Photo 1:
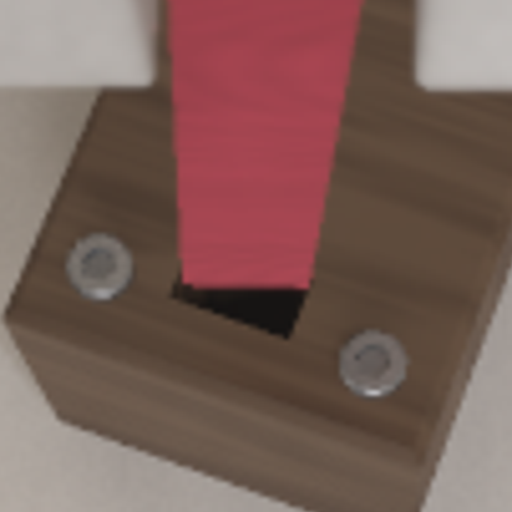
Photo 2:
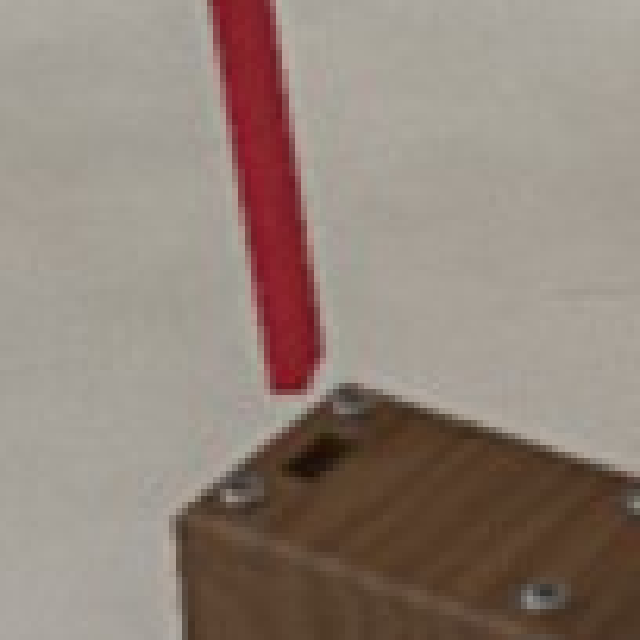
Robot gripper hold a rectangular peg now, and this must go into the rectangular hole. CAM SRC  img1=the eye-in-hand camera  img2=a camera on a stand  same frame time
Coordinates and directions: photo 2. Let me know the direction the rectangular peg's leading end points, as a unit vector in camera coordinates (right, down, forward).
[0.06, 0.87, 0.49]
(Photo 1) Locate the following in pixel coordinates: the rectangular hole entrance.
(241, 287)
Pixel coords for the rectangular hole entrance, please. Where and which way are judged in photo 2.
(319, 457)
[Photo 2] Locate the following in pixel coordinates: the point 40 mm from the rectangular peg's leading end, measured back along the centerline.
(249, 54)
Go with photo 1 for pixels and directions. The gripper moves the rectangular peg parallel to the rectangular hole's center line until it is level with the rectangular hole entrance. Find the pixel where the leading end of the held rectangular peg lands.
(254, 309)
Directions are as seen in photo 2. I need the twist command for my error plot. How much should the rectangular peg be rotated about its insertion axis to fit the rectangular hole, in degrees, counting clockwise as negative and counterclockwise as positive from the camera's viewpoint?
-20°
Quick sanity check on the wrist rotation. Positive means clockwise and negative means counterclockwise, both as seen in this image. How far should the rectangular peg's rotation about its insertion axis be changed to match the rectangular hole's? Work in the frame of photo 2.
20°
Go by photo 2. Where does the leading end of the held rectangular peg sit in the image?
(297, 373)
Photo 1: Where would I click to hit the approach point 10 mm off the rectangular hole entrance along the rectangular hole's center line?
(233, 239)
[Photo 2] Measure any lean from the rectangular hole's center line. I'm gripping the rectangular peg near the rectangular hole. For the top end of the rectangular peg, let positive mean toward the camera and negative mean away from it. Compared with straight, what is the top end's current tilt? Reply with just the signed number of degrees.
3
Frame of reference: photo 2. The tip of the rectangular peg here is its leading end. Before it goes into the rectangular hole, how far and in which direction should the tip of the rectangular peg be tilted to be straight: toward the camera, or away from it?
3° toward the camera
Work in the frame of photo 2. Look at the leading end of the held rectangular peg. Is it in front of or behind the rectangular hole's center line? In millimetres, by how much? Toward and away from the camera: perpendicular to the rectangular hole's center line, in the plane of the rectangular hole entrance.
In front, 0.4 mm
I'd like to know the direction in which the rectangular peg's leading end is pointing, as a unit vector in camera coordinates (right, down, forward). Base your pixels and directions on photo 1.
[-0.06, 0.20, 0.98]
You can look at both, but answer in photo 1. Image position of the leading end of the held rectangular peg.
(246, 256)
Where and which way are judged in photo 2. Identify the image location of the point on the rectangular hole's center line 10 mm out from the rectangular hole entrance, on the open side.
(314, 379)
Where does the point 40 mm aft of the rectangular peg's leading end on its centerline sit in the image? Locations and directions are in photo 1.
(262, 5)
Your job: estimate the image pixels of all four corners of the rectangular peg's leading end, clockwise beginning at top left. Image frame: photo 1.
(184, 225), (309, 228), (308, 287), (182, 284)
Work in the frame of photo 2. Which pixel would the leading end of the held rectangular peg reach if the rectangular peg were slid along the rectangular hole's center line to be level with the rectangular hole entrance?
(303, 460)
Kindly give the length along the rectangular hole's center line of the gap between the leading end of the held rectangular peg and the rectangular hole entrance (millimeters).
11.1 mm
